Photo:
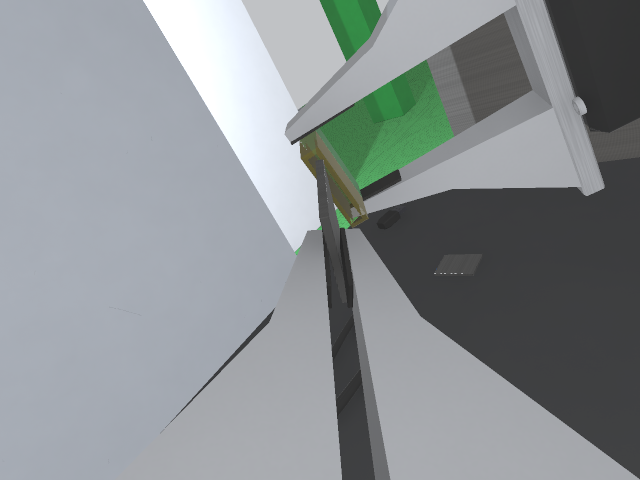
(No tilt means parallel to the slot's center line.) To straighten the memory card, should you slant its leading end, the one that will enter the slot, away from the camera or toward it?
toward
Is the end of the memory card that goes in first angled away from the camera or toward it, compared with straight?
away
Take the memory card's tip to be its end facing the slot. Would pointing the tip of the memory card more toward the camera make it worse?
No
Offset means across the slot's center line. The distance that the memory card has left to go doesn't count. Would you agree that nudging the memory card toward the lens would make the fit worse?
No
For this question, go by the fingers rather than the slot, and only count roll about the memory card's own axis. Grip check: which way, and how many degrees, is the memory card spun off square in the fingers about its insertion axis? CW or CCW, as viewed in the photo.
CCW 12°
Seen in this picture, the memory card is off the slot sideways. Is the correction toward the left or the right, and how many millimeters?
Toward the right, 3 mm
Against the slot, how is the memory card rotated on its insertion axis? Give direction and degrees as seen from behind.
Clockwise 20°
